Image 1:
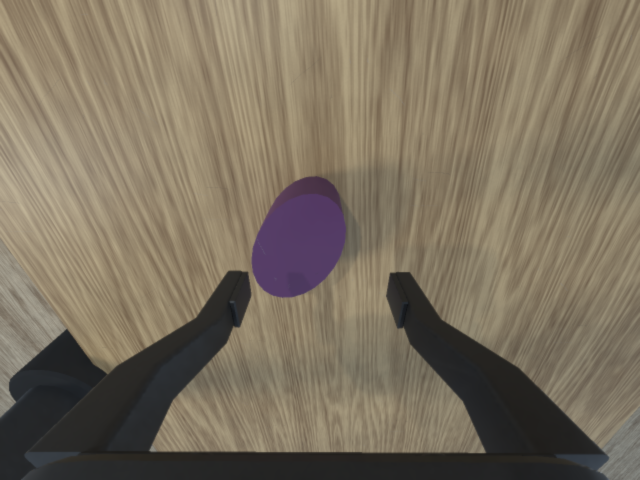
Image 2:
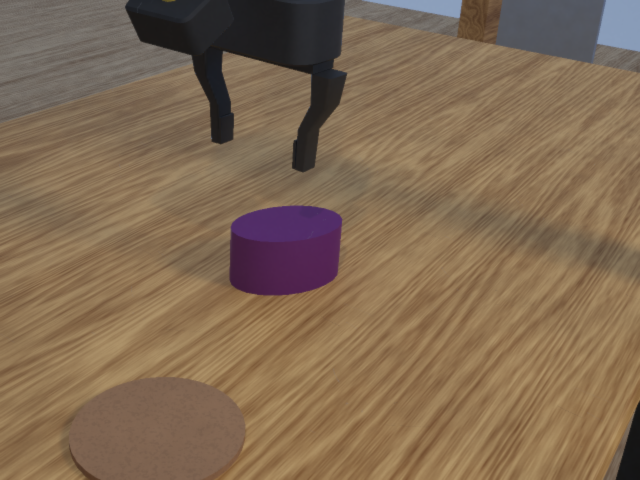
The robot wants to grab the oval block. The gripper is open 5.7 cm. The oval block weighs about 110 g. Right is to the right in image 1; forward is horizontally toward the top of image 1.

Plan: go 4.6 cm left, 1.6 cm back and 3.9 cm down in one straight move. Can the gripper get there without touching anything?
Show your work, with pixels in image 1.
Path of the gripper's tip: (318, 283) to (239, 264)
Height above the table: 8.7 cm to 4.9 cm
Nothing is in the way.
Answer: Yes.
